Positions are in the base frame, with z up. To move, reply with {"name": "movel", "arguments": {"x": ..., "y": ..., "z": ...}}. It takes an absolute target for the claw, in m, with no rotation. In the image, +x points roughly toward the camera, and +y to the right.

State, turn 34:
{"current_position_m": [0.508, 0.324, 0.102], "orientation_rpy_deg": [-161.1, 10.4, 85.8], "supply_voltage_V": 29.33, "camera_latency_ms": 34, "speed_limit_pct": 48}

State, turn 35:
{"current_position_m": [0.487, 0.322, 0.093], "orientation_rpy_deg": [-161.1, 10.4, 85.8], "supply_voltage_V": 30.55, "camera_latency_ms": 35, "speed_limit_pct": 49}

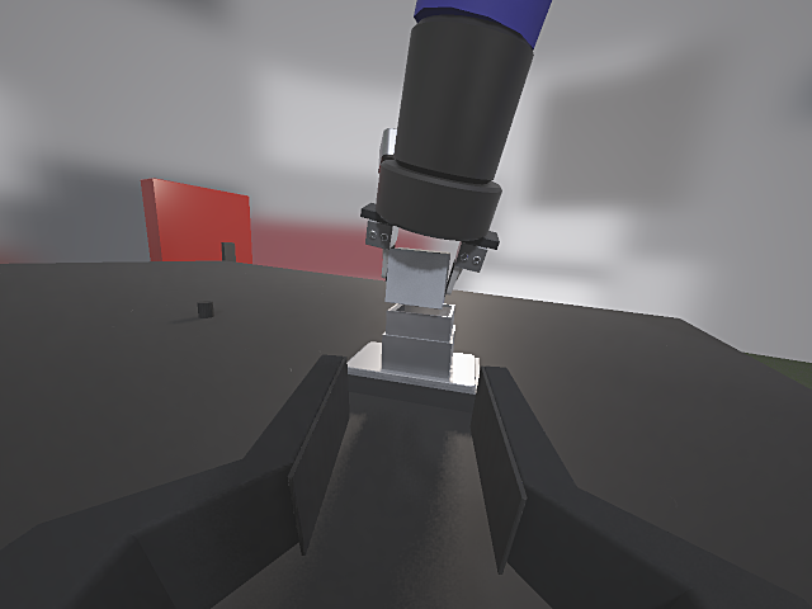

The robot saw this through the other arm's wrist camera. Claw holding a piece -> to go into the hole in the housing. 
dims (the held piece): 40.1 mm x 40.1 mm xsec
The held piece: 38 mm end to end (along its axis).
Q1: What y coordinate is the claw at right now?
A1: 0.322 m
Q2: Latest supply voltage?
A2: 30.55 V
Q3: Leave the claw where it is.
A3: {"name": "movel", "arguments": {"x": 0.487, "y": 0.322, "z": 0.093}}
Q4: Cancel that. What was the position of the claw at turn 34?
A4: [0.508, 0.324, 0.102]
